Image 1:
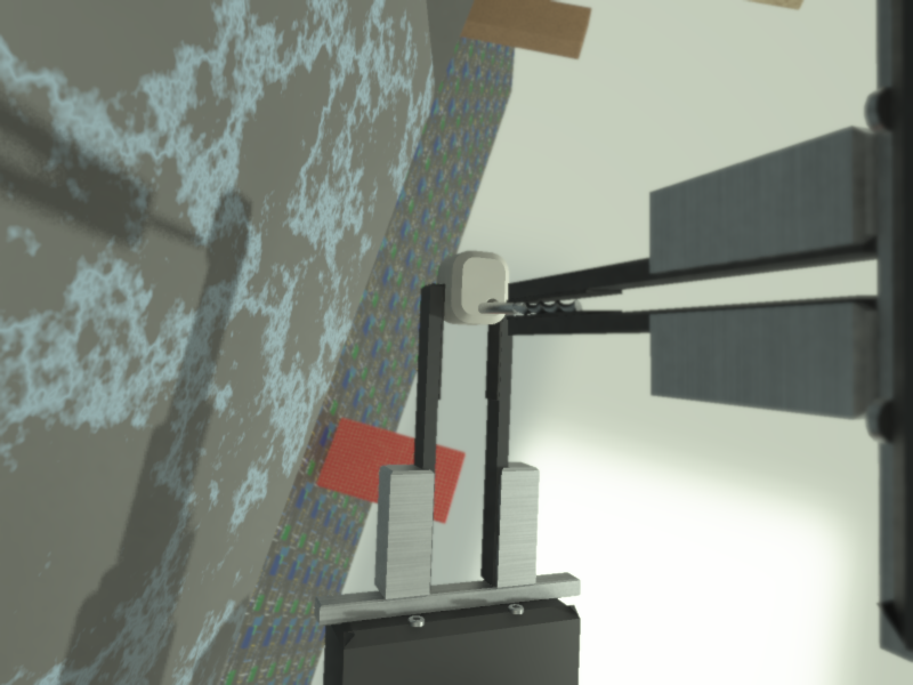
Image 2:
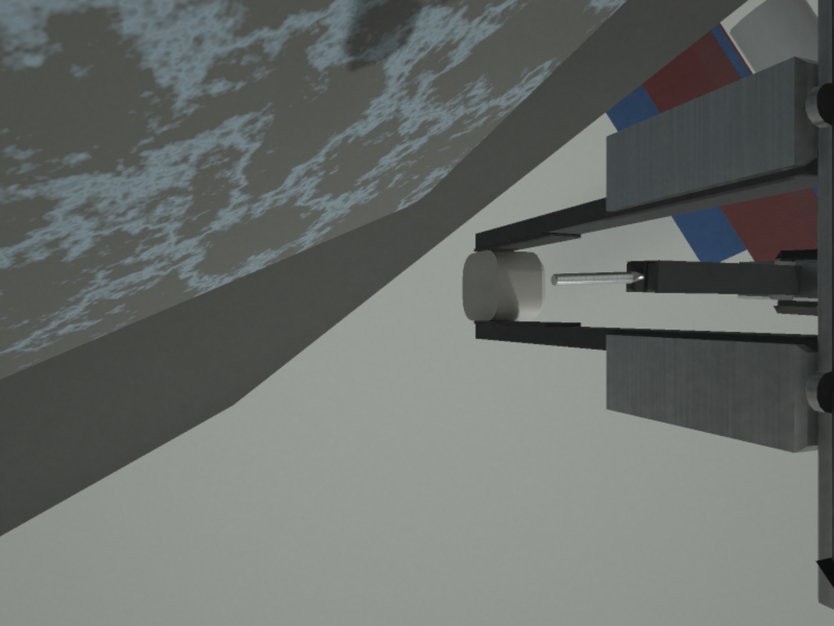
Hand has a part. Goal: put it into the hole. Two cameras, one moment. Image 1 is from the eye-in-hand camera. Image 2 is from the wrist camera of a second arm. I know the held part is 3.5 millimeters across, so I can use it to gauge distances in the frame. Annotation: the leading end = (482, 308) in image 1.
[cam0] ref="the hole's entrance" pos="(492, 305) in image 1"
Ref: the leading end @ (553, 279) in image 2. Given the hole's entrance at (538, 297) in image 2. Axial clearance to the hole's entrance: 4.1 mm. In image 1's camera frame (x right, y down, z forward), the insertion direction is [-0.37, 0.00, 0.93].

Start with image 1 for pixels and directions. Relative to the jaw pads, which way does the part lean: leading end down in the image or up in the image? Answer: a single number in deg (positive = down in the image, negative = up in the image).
-2
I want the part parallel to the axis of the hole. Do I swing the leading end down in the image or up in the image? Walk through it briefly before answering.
Leading end at (482, 308)
50 mm back along its center line: (561, 307)
If it were straight, that would be at (570, 298)
The difference has a component of 7.6 px down in the image
At about 4.25 px/mm, that's 7.6 / 4.25 = 1.8 mm
Its tail end leans asin(1.8 / 50) = 2° that way, so its leading end points up in the image
=> down
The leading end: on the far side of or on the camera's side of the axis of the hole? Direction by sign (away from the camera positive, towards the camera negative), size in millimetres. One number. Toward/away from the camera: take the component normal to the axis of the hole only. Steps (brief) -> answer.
Image 1: leading end at (482, 308), hole at (492, 305)
Image 2: leading end at (553, 279), hole at (538, 297)
Let g be the gap along the axis, d the offset away from image 1's camera, and s the offset downward in image 1
s ≈ 0.6 mm
In image 1 it looks -3.1 mm out along the axis: 0.43 g + 0.9 d = -3.1
In image 2 it looks 4.2 mm out along the axis: 0.85 g - 0.08 d + 0.52 s = 4.2
Solving: g = 4.1 mm, d = -5.4 mm
=> -5.4
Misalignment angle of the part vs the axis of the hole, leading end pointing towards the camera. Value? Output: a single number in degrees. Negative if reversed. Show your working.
Leading end at (482, 308)
50 mm back along its center line: (561, 307)
If it were straight, that would be at (570, 298)
The difference has a component of 9.8 px towards the camera
At about 3.67 px/mm, that's 9.8 / 3.67 = 2.7 mm
Its tail end leans asin(2.7 / 50) = 3° that way, so its leading end points away from the camera
=> -3
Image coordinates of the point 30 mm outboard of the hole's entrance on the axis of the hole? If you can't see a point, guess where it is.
(539, 299)
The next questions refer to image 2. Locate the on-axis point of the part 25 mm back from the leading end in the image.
(626, 277)
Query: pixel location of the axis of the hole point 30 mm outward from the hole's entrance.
(623, 298)
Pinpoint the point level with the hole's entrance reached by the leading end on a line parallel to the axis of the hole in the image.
(541, 279)
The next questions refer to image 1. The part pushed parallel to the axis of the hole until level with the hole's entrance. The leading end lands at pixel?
(477, 308)
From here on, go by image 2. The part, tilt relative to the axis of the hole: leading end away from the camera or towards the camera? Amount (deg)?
away, 2°
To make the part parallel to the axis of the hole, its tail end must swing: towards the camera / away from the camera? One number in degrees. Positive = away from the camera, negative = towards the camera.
2
